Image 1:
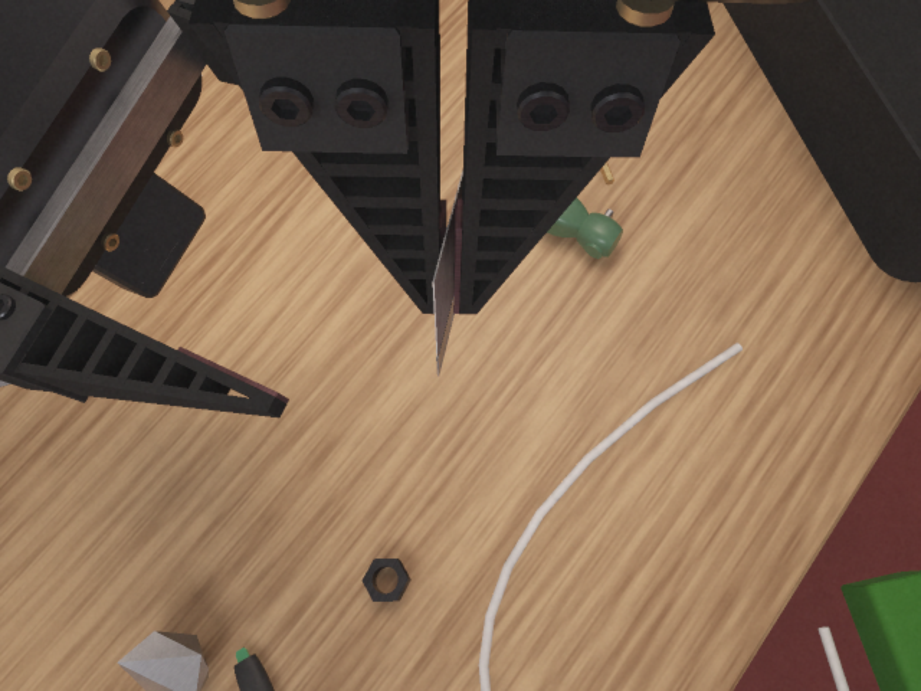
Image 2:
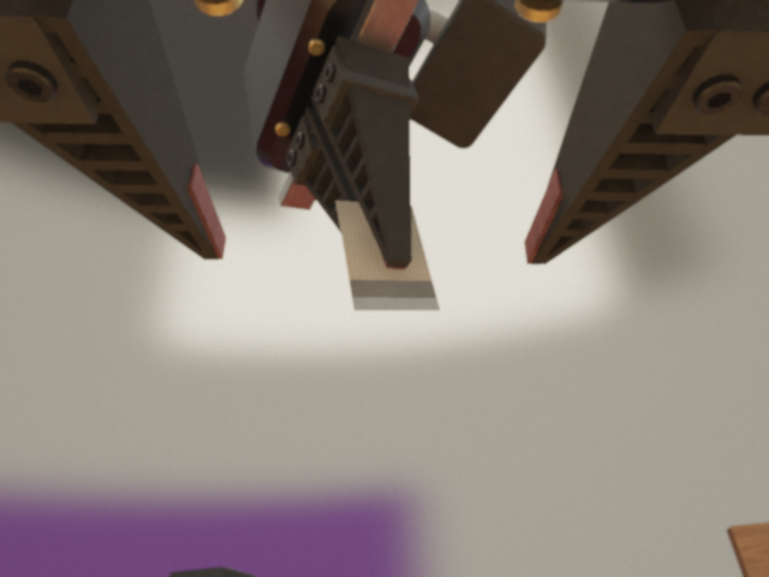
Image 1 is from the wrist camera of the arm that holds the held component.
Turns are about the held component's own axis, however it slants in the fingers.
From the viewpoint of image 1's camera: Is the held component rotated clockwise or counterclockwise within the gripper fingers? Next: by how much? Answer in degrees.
12° clockwise
